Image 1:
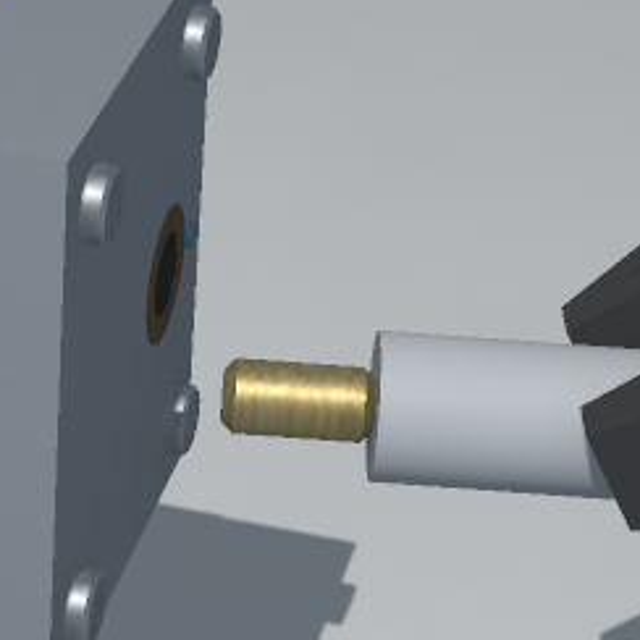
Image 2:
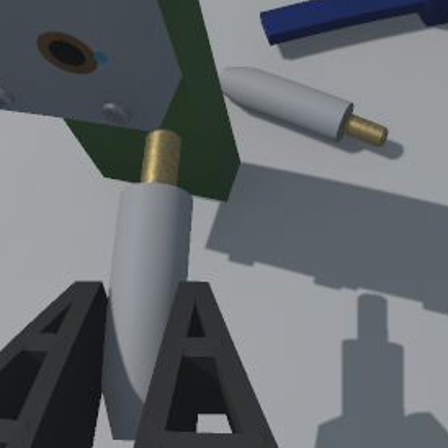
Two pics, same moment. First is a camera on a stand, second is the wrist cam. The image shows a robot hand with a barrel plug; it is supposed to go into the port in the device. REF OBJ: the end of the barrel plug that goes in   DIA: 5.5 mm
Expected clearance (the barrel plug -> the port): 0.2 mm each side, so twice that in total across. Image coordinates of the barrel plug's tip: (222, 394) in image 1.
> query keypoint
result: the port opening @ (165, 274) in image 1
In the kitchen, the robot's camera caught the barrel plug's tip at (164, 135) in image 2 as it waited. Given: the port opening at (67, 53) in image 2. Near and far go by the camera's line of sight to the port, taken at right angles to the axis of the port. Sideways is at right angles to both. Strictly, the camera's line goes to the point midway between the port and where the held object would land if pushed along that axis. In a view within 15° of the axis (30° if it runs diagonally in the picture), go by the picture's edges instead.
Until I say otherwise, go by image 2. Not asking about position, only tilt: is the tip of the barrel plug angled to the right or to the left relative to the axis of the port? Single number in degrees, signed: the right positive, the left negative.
-12
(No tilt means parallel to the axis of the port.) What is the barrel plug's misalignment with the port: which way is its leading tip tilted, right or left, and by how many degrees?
Left, 12 degrees
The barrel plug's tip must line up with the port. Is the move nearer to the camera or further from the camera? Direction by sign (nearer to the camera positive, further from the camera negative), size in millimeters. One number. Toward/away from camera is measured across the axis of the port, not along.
7.4
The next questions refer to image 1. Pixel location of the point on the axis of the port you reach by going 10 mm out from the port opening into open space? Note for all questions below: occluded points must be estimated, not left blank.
(309, 299)
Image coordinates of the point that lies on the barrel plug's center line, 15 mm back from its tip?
(428, 409)
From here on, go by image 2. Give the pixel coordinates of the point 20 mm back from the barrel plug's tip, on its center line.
(150, 255)
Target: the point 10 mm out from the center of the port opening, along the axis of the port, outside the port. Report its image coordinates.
(36, 110)
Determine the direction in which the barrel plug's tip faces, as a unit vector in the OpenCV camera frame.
[0.00, -0.96, 0.29]
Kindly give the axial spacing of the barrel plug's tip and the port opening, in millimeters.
1.8 mm
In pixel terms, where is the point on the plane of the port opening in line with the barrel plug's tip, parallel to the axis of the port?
(168, 125)
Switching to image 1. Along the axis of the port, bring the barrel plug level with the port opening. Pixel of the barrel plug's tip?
(198, 390)
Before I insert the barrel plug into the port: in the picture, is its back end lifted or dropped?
Lifted
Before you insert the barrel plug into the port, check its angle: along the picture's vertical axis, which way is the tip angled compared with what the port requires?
Down
